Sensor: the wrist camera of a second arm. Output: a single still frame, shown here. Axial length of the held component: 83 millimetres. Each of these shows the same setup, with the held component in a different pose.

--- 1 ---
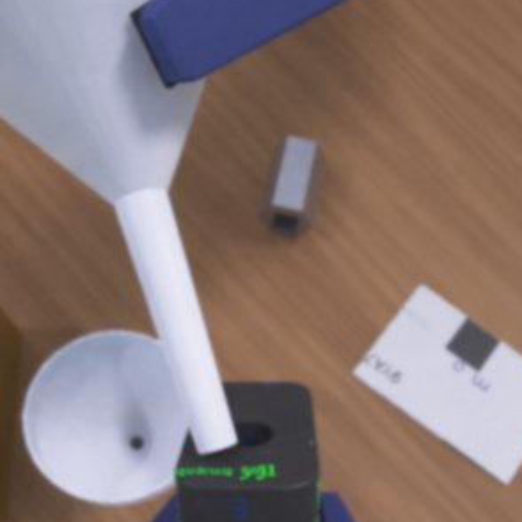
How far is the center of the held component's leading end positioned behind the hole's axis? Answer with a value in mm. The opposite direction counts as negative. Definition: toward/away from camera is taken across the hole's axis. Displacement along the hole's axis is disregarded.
-6.9

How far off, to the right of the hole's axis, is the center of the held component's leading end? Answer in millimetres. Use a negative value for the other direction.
-4.5

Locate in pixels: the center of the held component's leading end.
(217, 447)

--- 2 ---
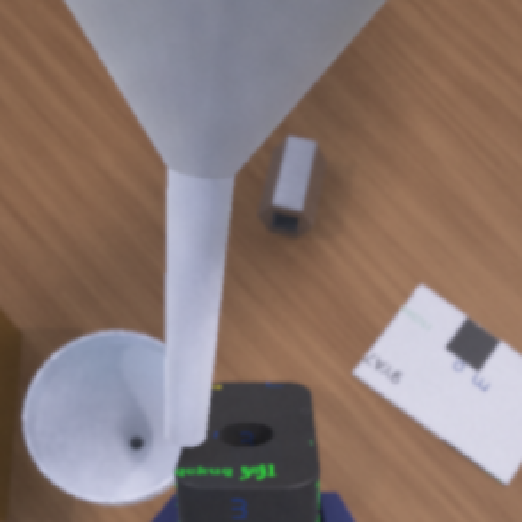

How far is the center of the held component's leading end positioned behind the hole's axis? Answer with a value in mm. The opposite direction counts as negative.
-6.1

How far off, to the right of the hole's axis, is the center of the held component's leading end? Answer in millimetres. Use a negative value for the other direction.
-9.4

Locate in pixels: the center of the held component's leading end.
(185, 434)

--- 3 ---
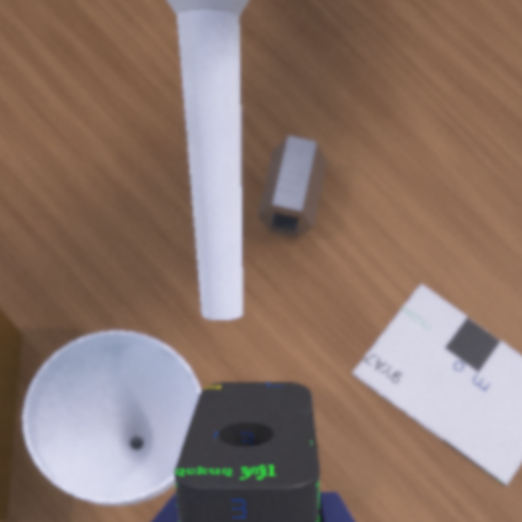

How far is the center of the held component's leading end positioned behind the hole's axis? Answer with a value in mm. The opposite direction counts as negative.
+1.9

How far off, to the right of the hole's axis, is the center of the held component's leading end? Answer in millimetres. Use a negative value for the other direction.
-3.0

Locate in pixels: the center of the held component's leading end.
(222, 314)

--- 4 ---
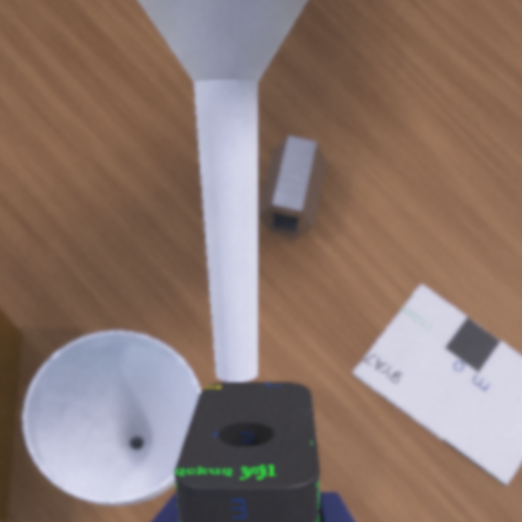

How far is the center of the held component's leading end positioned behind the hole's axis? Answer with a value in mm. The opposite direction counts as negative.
-4.0

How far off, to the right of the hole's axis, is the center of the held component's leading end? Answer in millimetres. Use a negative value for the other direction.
-1.1

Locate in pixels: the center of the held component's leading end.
(236, 374)

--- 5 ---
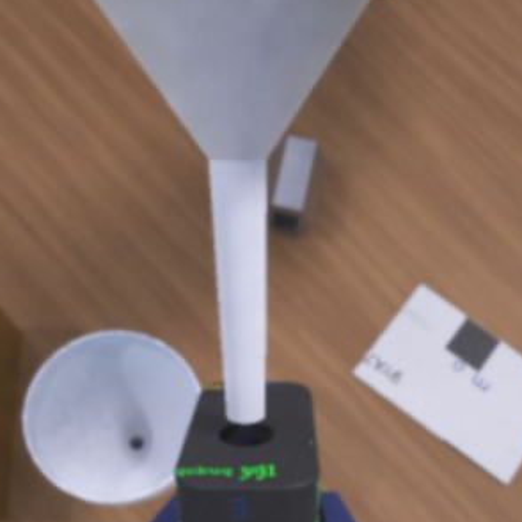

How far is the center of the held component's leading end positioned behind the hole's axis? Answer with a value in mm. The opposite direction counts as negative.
0.0

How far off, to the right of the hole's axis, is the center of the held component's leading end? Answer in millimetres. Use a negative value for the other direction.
0.0

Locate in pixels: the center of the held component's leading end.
(245, 415)
